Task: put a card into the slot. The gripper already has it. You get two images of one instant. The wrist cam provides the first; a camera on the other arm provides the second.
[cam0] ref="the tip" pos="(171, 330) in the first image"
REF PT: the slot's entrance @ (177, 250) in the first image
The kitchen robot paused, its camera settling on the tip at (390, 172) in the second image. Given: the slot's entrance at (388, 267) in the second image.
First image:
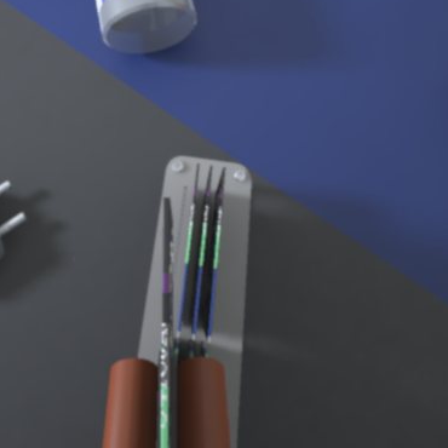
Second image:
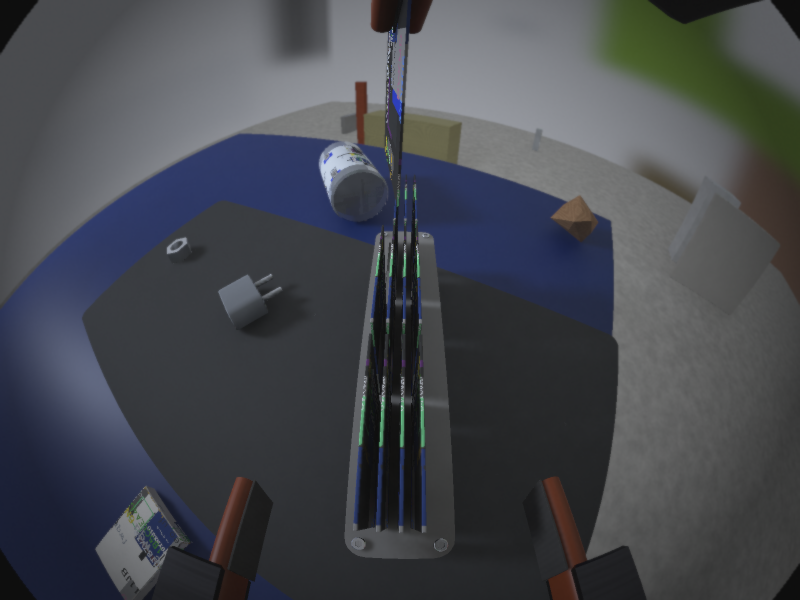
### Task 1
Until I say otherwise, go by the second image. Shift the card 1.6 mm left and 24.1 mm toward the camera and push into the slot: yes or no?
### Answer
No. That move goes the wrong way. Tilt the card's back end 4.0° away from the camera, pivoting on its tip. Twist it 8.3° clockwise, as seen from its back end. Move the card 1.6 mm left and 24.1 mm away from the camera. Then push it straight in.
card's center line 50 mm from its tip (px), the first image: (169, 377)
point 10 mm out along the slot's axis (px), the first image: (177, 249)
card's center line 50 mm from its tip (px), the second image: (395, 52)
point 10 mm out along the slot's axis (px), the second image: (387, 255)
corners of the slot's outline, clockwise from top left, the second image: (389, 243), (391, 243), (387, 298), (384, 298)
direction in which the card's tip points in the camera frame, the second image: [-0.05, 0.62, 0.78]
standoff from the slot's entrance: 73.5 mm
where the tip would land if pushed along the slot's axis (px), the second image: (391, 295)
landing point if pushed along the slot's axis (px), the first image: (176, 316)
